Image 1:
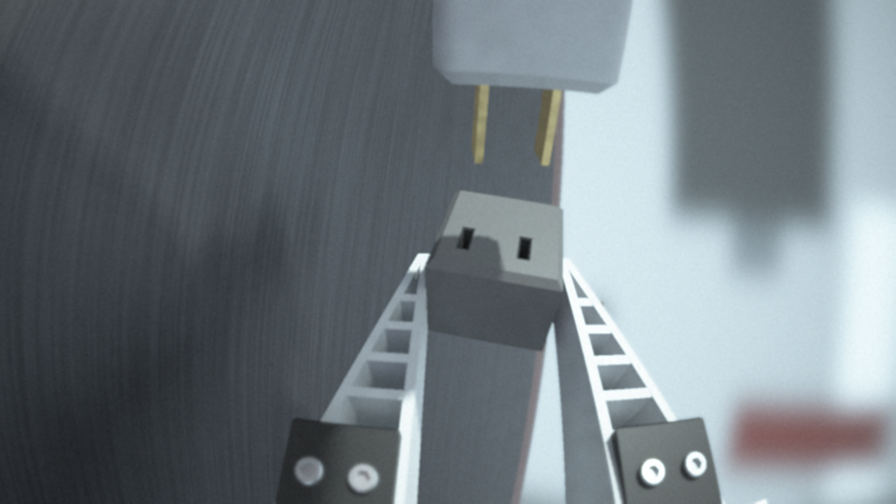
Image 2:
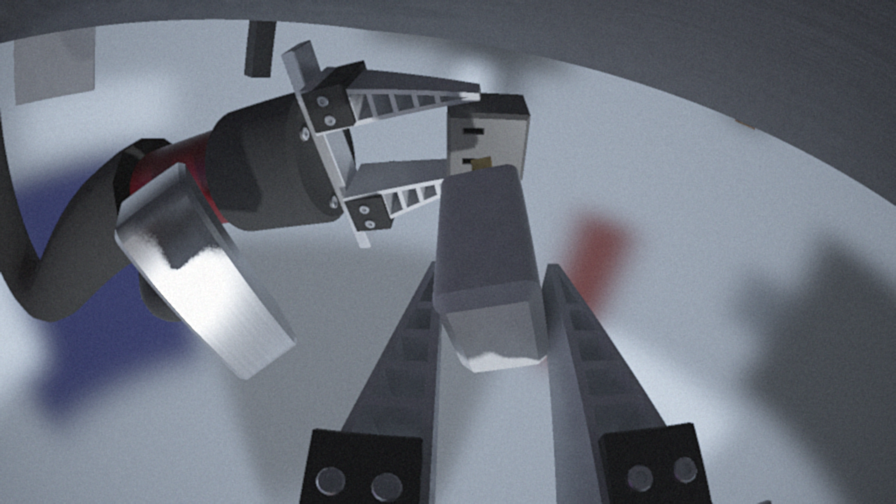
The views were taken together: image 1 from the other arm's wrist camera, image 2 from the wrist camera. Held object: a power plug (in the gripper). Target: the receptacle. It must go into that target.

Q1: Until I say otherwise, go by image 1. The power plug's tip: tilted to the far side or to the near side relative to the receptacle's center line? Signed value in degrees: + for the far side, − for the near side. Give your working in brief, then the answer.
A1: If it were straight, the power plug would be seen about 64° from end-on
It's seen about 64° from end-on
Its tail end leans 64 - 64 = 0°
So: 0
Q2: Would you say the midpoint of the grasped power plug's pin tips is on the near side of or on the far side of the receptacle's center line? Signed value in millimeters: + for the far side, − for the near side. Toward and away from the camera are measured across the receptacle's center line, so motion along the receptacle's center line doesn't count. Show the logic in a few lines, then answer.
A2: Image 1: tip at (509, 157), receptacle at (495, 242)
Image 2: tip at (485, 175), receptacle at (472, 146)
Let g be the gap along the axis, d the offset away from image 1's camera, and s the offset to the right in image 1
s ≈ 0.6 mm
In image 1 it looks 16.7 mm out along the axis: 0.78 g + 0.63 d = 16.7
In image 2 it looks 3.7 mm across the axis (right is positive): 1.0 d - 0.03 s = 3.7
Solving: g = 18.4 mm, d = 3.7 mm
So: +3.7
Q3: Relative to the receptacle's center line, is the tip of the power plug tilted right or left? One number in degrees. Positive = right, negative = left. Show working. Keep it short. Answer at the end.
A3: Tip at (509, 157)
20 mm back along its center line: (520, 56)
If it were straight, that would be at (520, 56)
The difference has a component of 0.0 px left
At about 5.85 px/mm, that's 0.0 / 5.85 = 0.0 mm
Its tail end leans asin(0.0 / 20) = 0° that way
So: 0
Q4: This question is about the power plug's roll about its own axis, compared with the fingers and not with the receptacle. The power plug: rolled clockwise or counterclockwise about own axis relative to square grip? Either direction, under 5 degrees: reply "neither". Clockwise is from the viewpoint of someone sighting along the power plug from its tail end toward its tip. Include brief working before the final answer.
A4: Across its tip, its midline runs from (472, 156) to (544, 159)
Square in the fingers, that would run from (473, 152) to (545, 163)
So it's rolled about 16° counterclockwise
So: Counterclockwise
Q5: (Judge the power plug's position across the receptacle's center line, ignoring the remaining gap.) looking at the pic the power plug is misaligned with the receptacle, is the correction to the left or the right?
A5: to the left
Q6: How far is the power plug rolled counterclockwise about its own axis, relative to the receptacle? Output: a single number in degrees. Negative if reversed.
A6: +16
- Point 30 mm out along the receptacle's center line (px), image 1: (511, 107)
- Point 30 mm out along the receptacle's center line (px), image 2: (475, 194)
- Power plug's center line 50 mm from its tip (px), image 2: (494, 295)
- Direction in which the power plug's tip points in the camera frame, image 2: [0.03, -0.70, 0.72]
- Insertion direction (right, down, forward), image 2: [0.03, -0.70, 0.72]
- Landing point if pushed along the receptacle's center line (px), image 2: (483, 148)
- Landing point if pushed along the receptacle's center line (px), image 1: (499, 232)
